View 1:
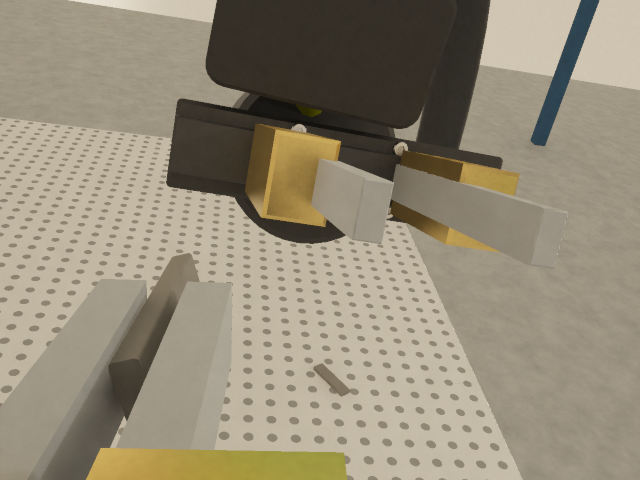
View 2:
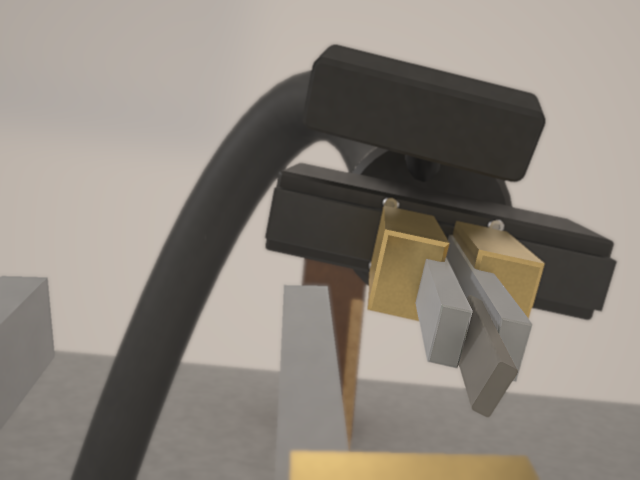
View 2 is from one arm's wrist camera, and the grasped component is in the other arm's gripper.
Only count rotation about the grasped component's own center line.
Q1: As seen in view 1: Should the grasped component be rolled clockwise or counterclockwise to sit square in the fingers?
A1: Clockwise
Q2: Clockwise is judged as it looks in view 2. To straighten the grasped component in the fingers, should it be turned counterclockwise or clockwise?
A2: Counterclockwise
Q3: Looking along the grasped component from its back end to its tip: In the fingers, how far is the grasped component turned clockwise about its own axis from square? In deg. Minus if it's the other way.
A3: -15.2
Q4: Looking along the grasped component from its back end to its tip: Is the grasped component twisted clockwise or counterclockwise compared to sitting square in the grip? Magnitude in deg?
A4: 15.2° counterclockwise
